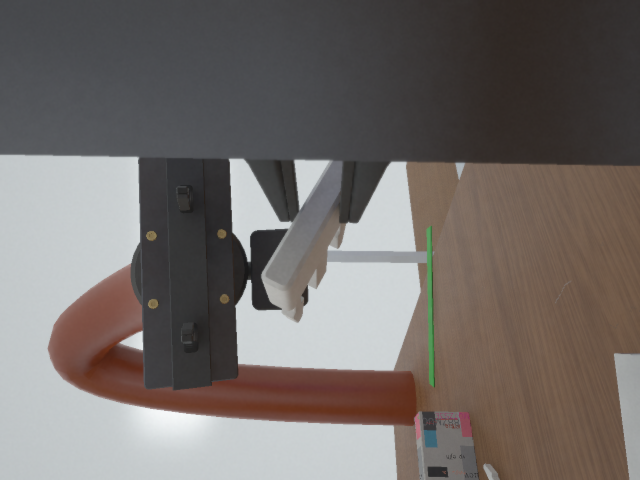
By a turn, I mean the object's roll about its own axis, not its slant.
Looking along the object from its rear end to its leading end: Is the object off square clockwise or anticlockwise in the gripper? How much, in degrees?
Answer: clockwise, 26.1°
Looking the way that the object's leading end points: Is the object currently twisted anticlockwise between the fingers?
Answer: no
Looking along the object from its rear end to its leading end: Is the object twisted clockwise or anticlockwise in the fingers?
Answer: clockwise
